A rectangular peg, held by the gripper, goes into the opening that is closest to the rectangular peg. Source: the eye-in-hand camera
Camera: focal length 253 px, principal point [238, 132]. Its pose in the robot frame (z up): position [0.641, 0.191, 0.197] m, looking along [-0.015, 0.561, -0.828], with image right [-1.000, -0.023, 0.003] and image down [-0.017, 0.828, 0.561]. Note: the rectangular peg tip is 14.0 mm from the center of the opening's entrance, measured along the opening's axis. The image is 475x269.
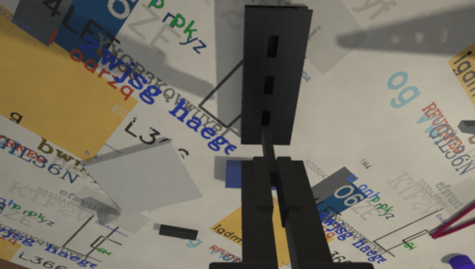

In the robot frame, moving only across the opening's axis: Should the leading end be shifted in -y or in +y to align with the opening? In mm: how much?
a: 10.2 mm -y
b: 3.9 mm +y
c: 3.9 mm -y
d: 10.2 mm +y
c
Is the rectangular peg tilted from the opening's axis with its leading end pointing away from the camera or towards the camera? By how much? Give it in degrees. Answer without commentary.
towards, 2.1°
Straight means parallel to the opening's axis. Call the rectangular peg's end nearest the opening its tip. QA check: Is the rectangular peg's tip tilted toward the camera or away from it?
The tip is tilted 2.1° toward the camera.
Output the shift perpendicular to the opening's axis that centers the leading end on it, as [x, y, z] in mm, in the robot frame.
[-0.9, -3.9, 0.0]
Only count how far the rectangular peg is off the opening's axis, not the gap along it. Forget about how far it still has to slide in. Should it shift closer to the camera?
Yes
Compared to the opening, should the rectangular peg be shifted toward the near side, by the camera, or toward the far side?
Toward the near side, 3.6 mm.
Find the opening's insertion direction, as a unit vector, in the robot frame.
[0.00, 0.00, -1.00]
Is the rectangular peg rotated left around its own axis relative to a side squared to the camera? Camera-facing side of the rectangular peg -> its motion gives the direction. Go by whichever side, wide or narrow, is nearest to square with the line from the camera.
no
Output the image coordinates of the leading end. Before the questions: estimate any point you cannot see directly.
[265, 135]
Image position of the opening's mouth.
[265, 118]
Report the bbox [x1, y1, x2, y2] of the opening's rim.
[260, 110, 270, 126]
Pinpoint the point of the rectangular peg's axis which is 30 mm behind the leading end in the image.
[270, 168]
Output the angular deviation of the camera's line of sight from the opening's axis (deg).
31.5°
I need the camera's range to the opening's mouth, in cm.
17.0 cm
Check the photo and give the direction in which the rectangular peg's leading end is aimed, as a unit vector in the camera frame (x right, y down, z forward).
[0.00, -0.59, 0.81]
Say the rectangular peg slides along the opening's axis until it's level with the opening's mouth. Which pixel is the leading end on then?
[264, 123]
